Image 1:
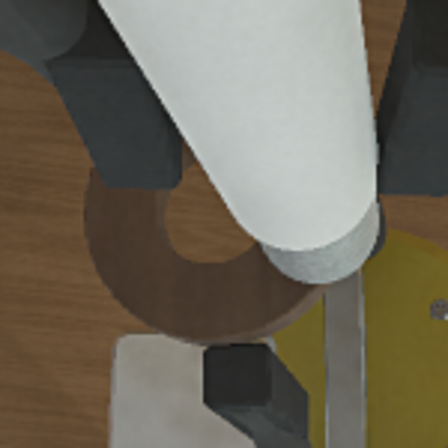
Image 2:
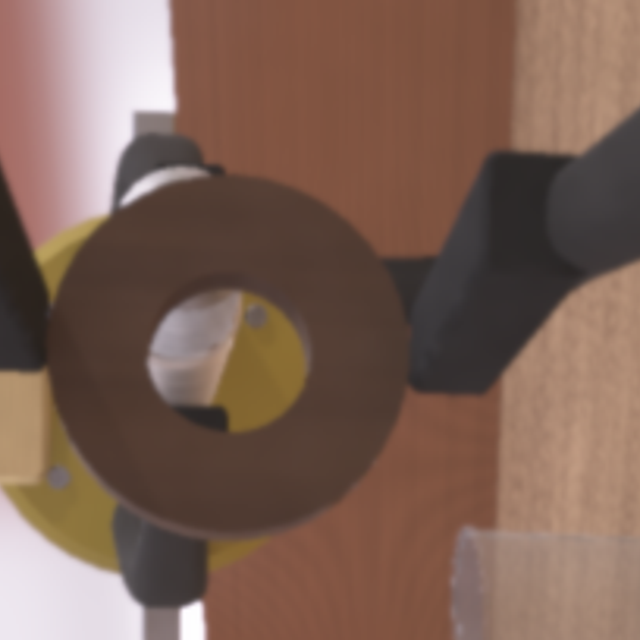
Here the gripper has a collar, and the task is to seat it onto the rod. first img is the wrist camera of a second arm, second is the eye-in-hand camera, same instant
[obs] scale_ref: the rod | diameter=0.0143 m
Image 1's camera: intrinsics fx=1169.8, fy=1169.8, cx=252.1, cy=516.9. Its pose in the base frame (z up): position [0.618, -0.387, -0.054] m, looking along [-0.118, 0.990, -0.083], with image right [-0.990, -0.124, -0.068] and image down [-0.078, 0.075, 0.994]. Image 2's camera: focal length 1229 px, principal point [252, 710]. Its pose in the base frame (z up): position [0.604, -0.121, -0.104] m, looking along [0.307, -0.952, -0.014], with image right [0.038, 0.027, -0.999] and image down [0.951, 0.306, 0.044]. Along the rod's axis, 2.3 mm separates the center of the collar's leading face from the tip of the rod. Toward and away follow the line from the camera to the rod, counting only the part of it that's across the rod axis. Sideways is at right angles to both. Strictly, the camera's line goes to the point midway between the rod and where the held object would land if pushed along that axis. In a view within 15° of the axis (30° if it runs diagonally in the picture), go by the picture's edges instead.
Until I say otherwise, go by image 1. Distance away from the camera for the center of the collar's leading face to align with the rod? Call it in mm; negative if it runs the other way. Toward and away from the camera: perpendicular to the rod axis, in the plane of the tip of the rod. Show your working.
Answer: Leading end at [213, 201], rod at [320, 227]
Gap along the axis ≈ 2.3 mm
Pushed straight on, it lands at [210, 197]
Its miss has a component of 80.3 px away from the camera
Scale that way ≈ 8.1 px/mm
Offset = 80.3 / 8.1 = 9.9 mm
Answer: -9.9
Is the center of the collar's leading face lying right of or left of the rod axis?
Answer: Left
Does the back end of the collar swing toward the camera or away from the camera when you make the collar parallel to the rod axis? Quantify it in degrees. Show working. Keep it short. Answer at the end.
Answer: Leading end at [213, 201]
10 mm back along its center line: [234, 225]
If it were straight, that would be at [226, 222]
The difference has a component of 6.8 px toward the camera
At about 7.42 px/mm, that's 6.8 / 7.42 = 0.9 mm
Its back end leans asin(0.9 / 10) = 5° that way, so its leading end points away from the camera
Answer: Away, 5°
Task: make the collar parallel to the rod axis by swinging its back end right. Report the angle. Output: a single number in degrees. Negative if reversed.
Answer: -4
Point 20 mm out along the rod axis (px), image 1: [332, 263]
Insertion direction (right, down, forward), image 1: [-0.15, 0.00, -0.99]
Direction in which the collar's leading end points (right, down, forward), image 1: [-0.24, -0.05, -0.97]
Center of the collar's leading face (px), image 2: [227, 367]
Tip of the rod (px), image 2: [185, 233]
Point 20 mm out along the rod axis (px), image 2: [197, 151]
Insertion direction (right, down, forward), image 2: [-0.11, -0.04, 0.99]
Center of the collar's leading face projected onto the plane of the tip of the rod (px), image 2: [225, 372]
